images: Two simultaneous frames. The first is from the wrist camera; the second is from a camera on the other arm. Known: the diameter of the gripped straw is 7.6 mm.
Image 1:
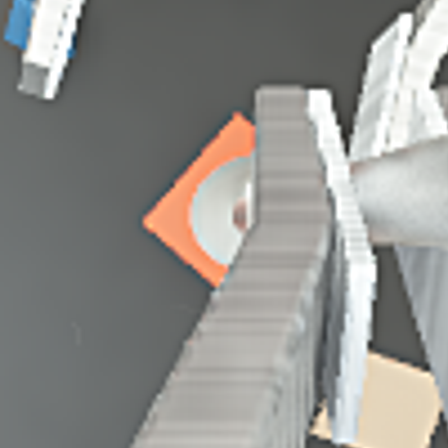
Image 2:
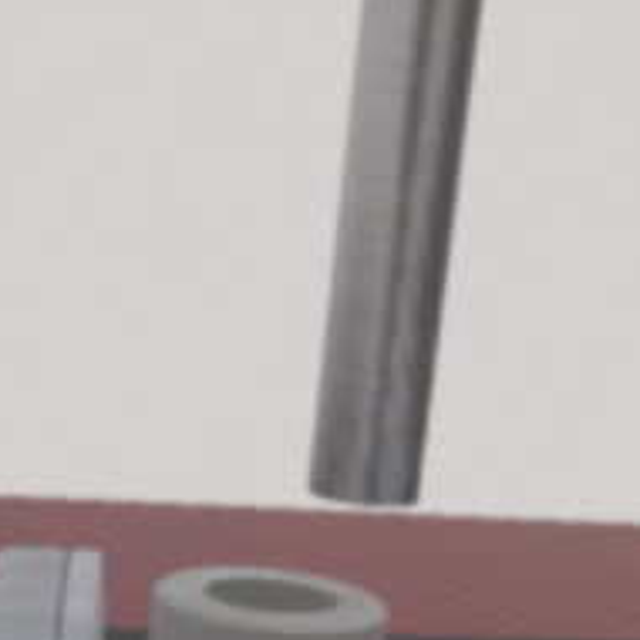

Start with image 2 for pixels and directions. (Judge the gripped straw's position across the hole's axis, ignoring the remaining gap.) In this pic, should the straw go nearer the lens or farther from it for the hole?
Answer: Nearer
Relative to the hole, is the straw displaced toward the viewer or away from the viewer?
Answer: Away from the viewer
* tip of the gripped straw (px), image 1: (254, 215)
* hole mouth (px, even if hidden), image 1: (285, 209)
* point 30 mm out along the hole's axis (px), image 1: (308, 206)
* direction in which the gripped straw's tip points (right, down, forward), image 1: [0.00, 0.01, 1.00]
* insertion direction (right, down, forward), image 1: [0.00, 0.01, 1.00]
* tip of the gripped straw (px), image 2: (362, 495)
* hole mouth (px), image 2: (271, 595)
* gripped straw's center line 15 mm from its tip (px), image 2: (389, 268)
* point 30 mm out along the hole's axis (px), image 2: (321, 129)
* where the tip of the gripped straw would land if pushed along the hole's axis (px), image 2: (350, 592)
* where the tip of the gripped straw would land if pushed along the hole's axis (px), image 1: (251, 216)
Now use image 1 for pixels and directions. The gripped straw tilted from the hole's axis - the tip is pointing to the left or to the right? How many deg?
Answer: 0°
